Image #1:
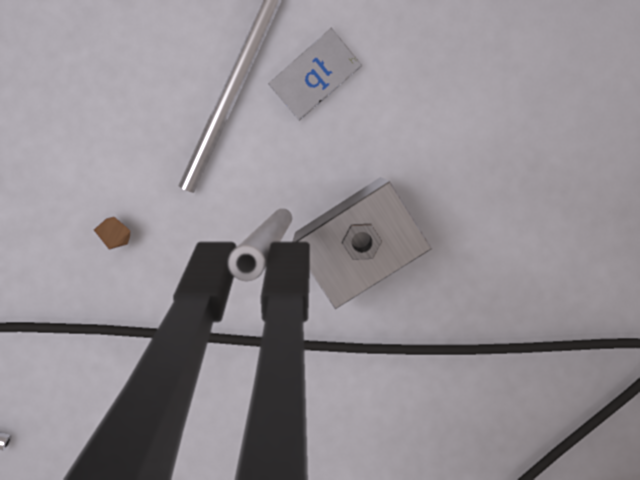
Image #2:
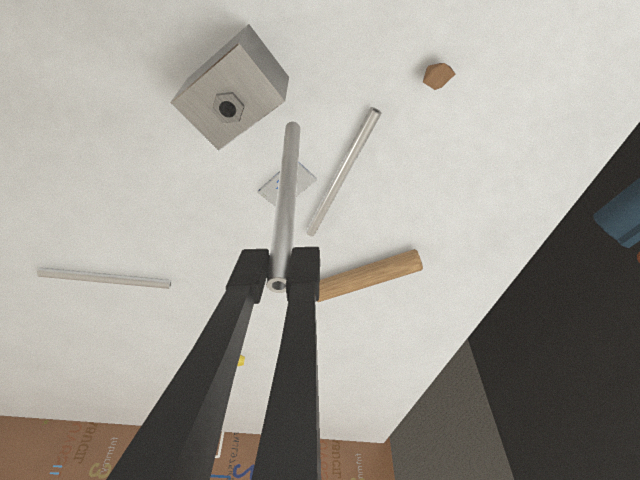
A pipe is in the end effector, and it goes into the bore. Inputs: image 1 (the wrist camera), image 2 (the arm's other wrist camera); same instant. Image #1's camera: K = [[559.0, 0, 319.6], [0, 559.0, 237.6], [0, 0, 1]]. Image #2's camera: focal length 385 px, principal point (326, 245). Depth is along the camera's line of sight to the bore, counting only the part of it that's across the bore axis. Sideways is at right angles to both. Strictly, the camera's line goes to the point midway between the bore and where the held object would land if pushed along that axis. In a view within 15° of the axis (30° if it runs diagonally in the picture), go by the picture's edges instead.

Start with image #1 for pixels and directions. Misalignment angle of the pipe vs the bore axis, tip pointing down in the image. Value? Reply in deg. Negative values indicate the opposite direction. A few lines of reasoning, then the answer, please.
Tip at (282, 218)
50 mm back along its center line: (272, 231)
If it were straight, that would be at (273, 234)
The difference has a component of 3.4 px up in the image
At about 2.84 px/mm, that's 3.4 / 2.84 = 1.2 mm
Its tail end leans asin(1.2 / 50) = 1° that way, so its tip points down in the image
So: +1
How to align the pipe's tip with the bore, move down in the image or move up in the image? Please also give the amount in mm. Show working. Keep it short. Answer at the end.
Tip at (282, 218), bore at (362, 242)
Gap along the axis ≈ 3.7 mm
Pushed straight in, it lands at (283, 217)
Its miss has a component of 25.3 px up in the image
Scale that way ≈ 2.22 px/mm
Offset = 25.3 / 2.22 = 11.4 mm
So: 11.4 mm down
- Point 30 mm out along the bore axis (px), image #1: (367, 254)
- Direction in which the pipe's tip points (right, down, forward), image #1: [0.01, -0.13, 0.99]
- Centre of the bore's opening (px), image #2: (227, 109)
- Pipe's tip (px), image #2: (292, 128)
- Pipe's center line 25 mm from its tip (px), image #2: (290, 151)
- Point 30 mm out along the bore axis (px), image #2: (216, 134)
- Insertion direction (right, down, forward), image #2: [-0.01, -0.67, 0.74]
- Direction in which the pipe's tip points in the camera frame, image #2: [-0.02, -0.69, 0.72]
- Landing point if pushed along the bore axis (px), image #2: (293, 125)
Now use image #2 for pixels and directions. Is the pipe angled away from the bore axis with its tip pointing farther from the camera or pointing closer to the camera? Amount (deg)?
1° closer
